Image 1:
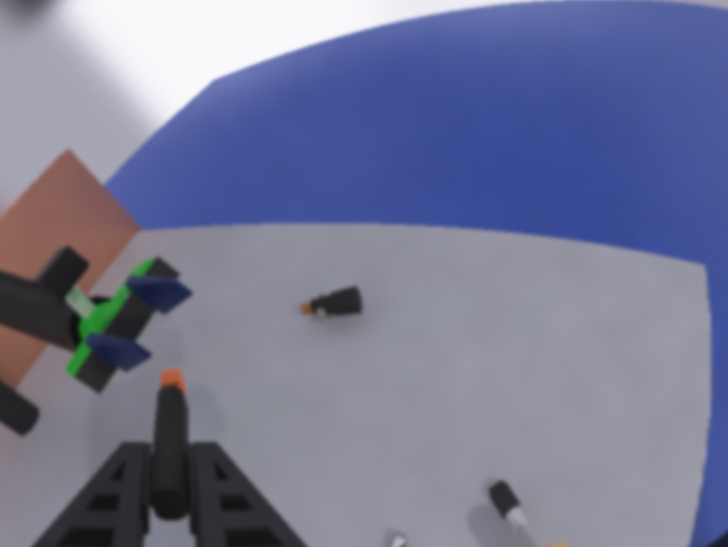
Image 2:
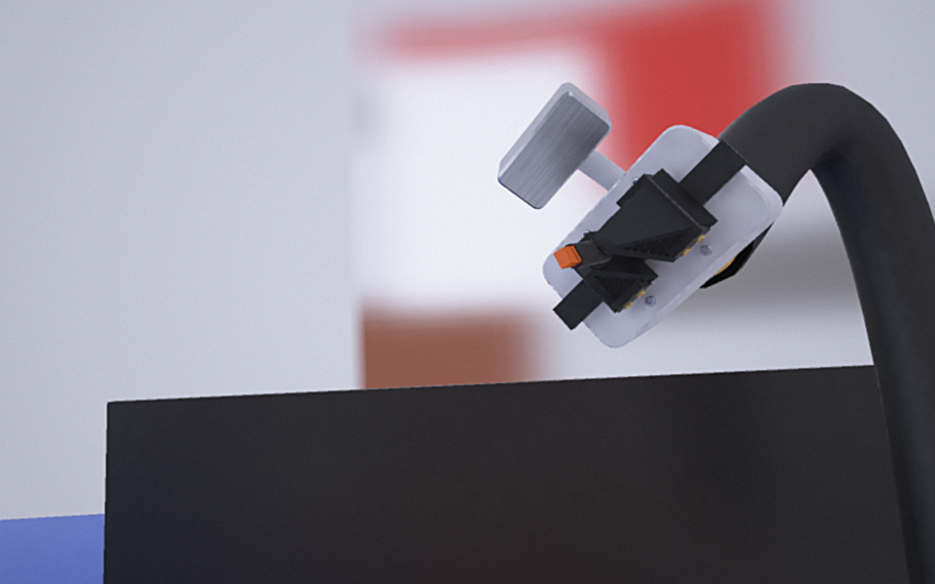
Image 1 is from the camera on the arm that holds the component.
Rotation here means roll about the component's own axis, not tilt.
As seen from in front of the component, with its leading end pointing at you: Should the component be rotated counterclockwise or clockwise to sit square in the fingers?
Counterclockwise
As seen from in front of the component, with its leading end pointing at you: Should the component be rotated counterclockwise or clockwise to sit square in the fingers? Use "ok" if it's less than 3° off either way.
Counterclockwise
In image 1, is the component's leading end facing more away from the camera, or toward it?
Away
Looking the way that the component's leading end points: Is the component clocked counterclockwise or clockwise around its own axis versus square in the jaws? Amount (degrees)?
Counterclockwise, 13.8°
